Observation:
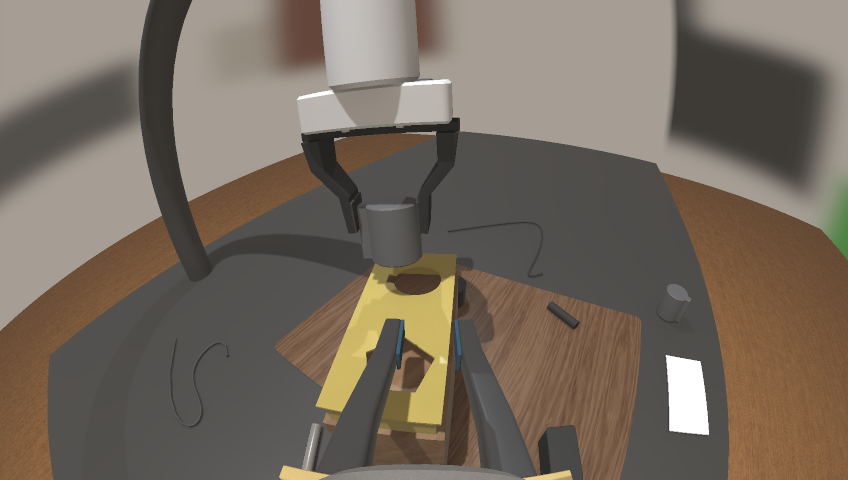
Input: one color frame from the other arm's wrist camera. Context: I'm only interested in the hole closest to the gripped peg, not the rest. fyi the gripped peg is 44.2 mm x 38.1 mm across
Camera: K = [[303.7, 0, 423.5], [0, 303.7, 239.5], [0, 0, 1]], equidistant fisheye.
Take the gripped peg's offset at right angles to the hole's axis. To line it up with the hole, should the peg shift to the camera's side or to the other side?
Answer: the other side

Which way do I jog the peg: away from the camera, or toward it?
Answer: away

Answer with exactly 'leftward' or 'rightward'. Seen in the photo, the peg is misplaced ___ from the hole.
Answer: leftward

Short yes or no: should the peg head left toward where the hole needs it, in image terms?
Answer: No

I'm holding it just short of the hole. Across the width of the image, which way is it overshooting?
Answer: To the left.

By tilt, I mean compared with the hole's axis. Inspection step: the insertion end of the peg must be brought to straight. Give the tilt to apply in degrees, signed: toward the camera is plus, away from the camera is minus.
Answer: -10.5°

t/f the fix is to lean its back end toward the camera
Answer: true
